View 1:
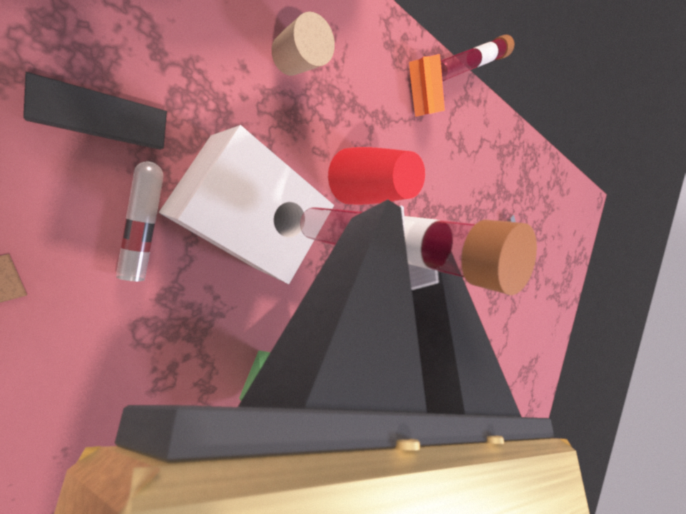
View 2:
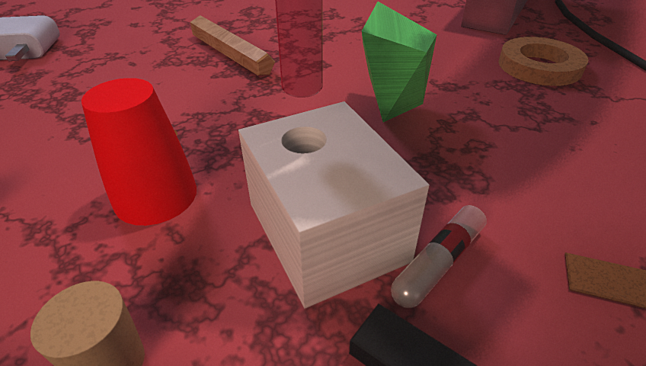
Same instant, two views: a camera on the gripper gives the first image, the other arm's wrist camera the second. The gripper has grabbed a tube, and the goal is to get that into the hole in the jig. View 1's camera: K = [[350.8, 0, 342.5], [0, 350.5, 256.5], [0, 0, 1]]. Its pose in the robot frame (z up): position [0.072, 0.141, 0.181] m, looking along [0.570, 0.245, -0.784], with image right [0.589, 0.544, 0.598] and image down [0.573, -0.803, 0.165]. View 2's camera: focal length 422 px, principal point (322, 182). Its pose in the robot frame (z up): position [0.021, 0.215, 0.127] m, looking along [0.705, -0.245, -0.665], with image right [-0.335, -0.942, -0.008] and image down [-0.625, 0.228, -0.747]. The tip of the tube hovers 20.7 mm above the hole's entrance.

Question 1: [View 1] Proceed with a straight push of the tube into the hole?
Yes. It's lined up and straight, so guide it straight in.
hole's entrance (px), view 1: (289, 219)
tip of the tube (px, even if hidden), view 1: (313, 223)
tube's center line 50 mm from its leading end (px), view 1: (402, 239)
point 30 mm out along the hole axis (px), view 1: (326, 226)
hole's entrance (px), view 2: (304, 139)
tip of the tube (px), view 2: (302, 88)
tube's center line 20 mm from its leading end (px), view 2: (299, 26)
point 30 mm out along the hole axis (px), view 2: (300, 60)
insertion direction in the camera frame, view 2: [0.01, 0.75, 0.66]
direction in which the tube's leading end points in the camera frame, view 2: [0.00, 0.75, 0.66]
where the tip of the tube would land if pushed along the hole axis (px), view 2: (304, 140)
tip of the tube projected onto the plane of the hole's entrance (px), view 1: (288, 219)
